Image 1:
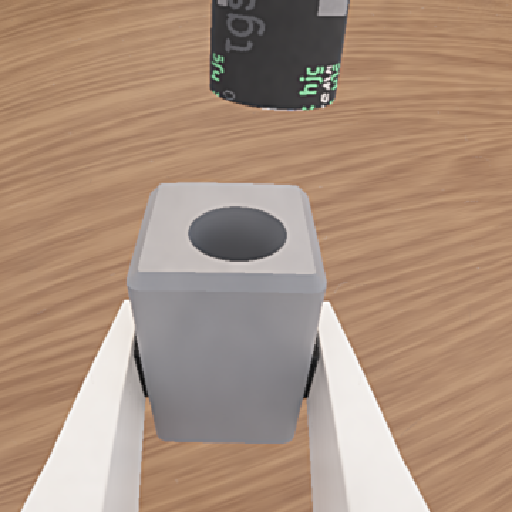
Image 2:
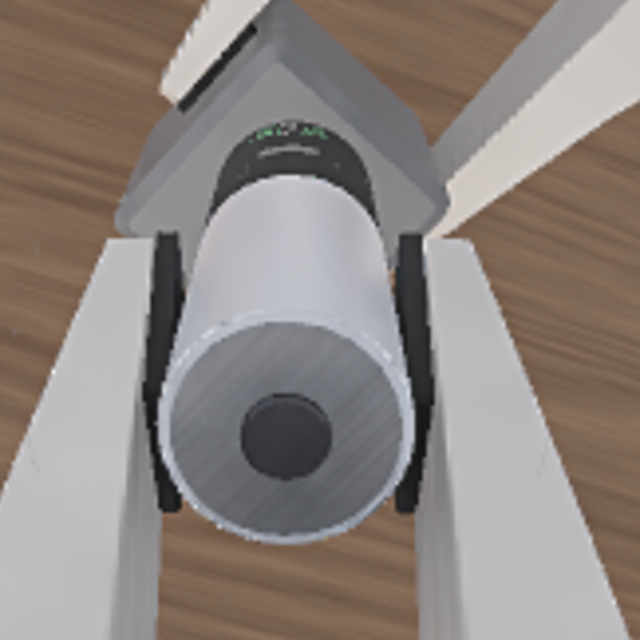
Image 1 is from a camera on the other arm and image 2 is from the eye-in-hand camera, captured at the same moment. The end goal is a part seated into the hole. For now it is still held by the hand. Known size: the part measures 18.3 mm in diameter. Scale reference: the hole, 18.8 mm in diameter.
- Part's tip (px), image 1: (272, 91)
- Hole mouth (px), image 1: (237, 231)
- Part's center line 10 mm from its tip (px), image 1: (278, 26)
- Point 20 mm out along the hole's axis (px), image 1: (240, 134)
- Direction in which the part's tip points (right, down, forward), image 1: [-0.05, 0.64, 0.77]
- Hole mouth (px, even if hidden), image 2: (288, 188)
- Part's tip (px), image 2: (293, 197)
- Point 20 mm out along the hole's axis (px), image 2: (288, 231)
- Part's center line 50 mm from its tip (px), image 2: (288, 354)
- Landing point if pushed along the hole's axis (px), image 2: (293, 138)
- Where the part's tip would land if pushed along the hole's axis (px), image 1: (262, 250)

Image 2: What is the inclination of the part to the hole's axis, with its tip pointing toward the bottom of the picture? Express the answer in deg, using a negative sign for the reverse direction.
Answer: 1

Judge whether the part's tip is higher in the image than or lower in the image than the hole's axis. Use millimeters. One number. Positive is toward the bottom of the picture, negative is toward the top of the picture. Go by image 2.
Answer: -7.2

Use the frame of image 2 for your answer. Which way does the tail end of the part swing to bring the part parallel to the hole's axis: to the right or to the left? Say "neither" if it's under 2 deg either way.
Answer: neither

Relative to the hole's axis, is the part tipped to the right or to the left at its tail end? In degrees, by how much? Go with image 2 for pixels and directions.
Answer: Left, 1 deg

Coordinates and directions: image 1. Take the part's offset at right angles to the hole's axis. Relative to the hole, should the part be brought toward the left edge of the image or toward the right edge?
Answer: It should be brought toward the left edge.

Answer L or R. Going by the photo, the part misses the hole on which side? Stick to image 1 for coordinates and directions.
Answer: R
